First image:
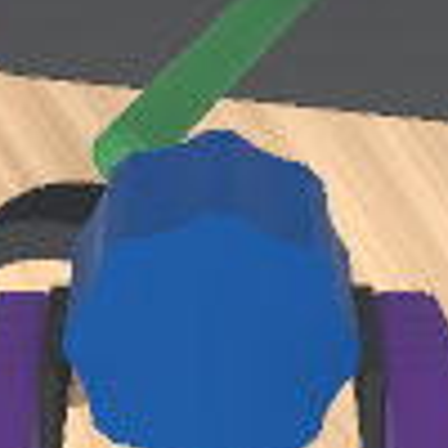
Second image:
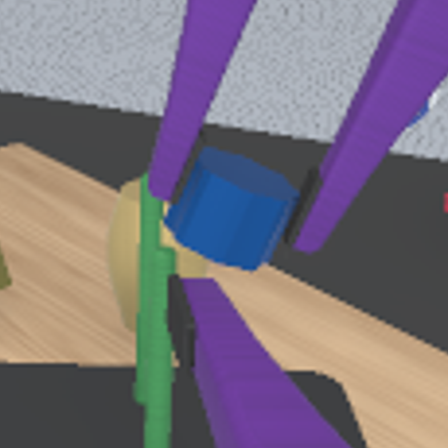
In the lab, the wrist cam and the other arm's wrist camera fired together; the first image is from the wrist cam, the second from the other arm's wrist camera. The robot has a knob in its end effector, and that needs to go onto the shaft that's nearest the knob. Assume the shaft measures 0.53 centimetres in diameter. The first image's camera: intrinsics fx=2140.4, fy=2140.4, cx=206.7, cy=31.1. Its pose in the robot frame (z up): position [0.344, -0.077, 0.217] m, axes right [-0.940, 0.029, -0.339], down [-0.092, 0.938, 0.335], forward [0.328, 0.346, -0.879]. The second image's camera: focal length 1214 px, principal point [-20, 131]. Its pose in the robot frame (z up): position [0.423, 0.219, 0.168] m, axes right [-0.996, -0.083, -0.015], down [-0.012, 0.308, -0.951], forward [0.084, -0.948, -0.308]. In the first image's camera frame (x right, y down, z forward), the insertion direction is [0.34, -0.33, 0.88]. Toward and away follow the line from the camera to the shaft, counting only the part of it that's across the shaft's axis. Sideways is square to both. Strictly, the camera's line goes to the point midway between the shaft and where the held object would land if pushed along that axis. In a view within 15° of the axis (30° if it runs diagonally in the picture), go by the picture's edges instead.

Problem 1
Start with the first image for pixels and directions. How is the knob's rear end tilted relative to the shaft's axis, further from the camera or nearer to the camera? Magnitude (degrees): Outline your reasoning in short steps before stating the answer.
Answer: Leading end at [211, 253]
10 mm back along its center line: [211, 312]
If it were straight, that would be at [166, 309]
The difference has a component of 23.1 px nearer to the camera
At about 11.07 px/mm, that's 23.1 / 11.07 = 2.1 mm
Its rear end leans asin(2.1 / 10) = 12° that way, so its leading end points further from the camera
=> nearer, 12 deg
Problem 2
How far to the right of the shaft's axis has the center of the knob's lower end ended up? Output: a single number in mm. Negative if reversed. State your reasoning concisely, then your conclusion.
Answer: Leading end at [211, 253], shaft at [117, 162]
Gap along the axis ≈ 3.7 mm
Pushed straight on, it lands at [227, 233]
Its miss has a component of 129.3 px to the right
Scale that way ≈ 12.34 px/mm
Offset = 129.3 / 12.34 = 10.5 mm
=> 10.5
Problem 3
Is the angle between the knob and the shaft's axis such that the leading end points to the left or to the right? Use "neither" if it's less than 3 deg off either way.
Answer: left
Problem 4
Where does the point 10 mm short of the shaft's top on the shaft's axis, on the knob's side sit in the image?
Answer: [68, 212]
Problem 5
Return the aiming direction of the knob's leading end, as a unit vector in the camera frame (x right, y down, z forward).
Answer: [0.00, -0.35, 0.94]
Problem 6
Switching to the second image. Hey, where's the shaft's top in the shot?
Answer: [164, 248]
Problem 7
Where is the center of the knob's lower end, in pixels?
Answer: [214, 242]
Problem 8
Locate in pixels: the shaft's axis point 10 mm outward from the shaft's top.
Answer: [165, 202]
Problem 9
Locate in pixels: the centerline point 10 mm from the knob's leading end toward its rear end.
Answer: [234, 198]
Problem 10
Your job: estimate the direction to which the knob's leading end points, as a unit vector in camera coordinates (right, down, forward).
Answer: [-0.32, 0.89, 0.32]
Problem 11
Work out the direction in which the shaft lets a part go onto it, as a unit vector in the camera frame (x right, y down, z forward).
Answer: [0.01, 0.95, 0.31]
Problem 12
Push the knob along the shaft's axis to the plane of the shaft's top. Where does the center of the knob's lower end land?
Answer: [213, 260]
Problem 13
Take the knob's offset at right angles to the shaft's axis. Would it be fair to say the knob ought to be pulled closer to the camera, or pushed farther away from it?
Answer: pushed
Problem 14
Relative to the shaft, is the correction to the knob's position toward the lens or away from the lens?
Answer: Away from the lens
